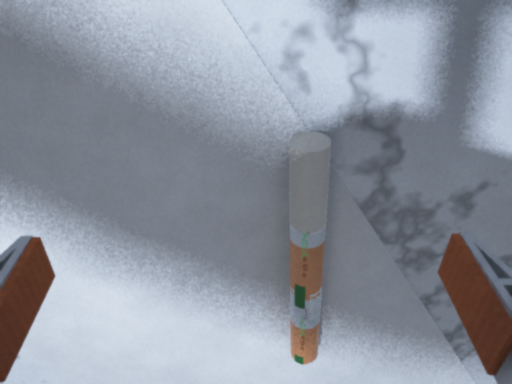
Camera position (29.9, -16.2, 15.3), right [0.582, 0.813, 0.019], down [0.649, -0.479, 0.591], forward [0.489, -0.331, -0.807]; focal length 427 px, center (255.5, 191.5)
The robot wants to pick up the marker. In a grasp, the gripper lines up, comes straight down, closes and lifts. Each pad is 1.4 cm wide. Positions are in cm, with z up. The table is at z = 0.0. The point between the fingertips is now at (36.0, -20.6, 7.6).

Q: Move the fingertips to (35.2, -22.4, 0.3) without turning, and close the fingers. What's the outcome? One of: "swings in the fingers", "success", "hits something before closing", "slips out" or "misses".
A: hits something before closing

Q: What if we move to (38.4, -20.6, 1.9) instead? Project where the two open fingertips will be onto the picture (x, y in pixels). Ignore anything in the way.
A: (153, 185) and (410, 184)

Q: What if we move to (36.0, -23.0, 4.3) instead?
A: (39, 215) and (339, 213)

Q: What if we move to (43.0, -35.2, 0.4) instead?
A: (29, 346) and (200, 343)
